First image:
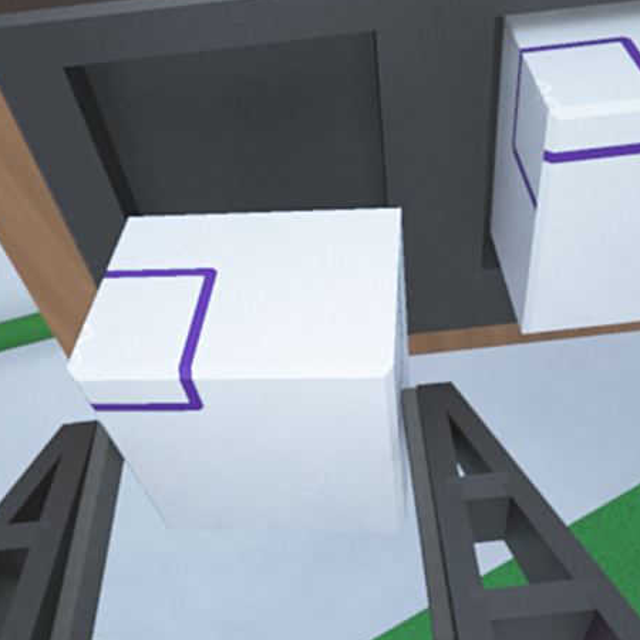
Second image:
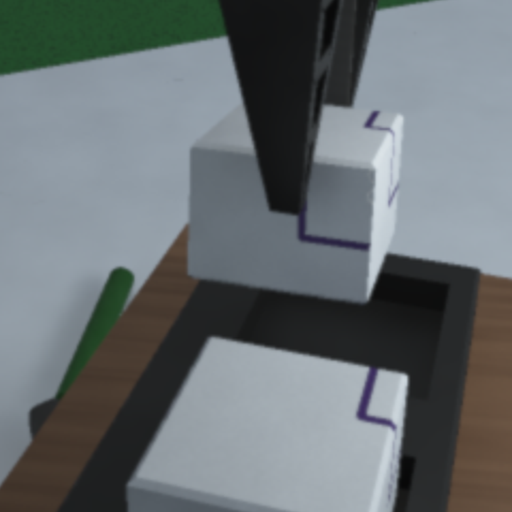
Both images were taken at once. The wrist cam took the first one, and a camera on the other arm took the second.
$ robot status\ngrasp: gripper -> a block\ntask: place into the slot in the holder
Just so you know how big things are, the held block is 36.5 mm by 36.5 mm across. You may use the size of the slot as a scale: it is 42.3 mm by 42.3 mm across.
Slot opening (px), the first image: [251, 188]
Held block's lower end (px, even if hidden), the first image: [287, 309]
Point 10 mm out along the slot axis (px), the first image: [249, 226]
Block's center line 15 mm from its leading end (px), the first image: [273, 383]
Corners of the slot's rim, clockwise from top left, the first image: [62, 67], [375, 30], [392, 279], [160, 305]
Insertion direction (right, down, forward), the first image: [-0.07, -0.77, 0.63]
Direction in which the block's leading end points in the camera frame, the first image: [0.05, -0.80, 0.60]
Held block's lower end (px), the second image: [297, 255]
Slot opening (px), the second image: [344, 319]
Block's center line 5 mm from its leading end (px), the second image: [298, 233]
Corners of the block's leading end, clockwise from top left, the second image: [243, 215], [389, 235], [362, 303], [193, 277]
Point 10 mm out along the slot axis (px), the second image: [347, 281]
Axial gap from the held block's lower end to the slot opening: 17 mm
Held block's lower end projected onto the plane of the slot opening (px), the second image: [294, 320]
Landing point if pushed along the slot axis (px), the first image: [286, 242]
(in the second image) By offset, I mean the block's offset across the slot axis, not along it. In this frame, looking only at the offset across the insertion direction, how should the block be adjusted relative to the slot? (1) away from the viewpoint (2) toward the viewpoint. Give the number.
1
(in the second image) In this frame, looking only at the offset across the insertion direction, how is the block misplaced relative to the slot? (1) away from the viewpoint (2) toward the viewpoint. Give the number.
2
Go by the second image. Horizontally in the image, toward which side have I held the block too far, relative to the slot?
The left.
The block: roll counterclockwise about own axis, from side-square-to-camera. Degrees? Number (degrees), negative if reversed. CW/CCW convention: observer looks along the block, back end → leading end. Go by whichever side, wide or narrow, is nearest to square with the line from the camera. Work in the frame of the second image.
-13
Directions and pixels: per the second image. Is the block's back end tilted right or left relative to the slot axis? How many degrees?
0 degrees
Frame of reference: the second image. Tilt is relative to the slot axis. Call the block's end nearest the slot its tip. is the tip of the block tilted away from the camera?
no
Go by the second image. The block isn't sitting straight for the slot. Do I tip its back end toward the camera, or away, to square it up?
Toward
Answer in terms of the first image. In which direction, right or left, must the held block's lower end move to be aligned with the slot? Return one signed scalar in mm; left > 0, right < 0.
6
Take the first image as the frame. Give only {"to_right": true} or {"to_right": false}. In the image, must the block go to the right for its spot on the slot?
{"to_right": false}
